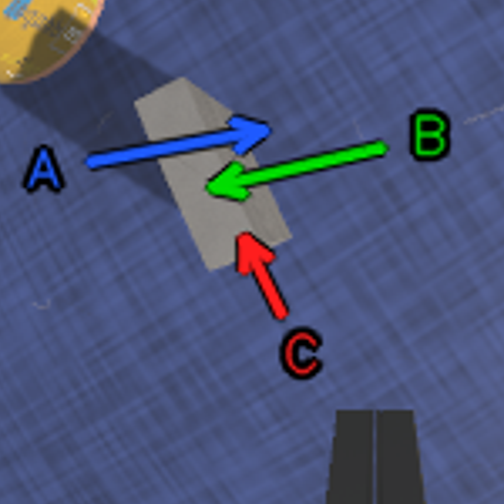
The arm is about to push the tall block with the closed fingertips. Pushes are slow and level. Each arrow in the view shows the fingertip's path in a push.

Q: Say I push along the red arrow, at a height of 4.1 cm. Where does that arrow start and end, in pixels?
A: From (281, 313) to (244, 239)

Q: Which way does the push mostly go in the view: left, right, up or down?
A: up

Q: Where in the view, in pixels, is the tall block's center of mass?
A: (222, 179)

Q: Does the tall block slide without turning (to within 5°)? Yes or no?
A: Yes
